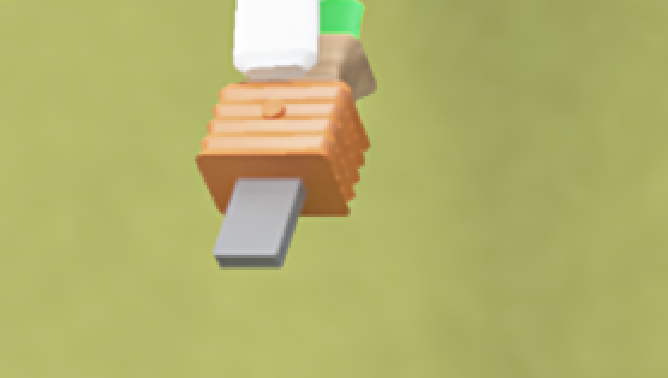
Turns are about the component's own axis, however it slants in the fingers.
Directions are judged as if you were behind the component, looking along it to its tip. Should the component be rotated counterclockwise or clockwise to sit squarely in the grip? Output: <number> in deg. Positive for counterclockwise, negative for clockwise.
+10
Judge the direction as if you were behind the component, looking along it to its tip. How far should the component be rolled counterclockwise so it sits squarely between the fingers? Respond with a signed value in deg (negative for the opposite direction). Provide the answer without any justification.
+10
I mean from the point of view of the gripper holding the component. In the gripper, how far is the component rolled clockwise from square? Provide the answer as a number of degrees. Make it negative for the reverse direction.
+10
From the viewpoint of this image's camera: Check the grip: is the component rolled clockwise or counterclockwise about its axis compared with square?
counterclockwise
